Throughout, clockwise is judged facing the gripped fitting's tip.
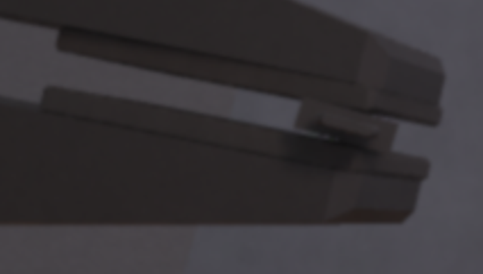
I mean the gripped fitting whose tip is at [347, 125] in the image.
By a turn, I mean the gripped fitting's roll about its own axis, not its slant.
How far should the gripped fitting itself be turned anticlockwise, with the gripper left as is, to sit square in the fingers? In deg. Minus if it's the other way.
4
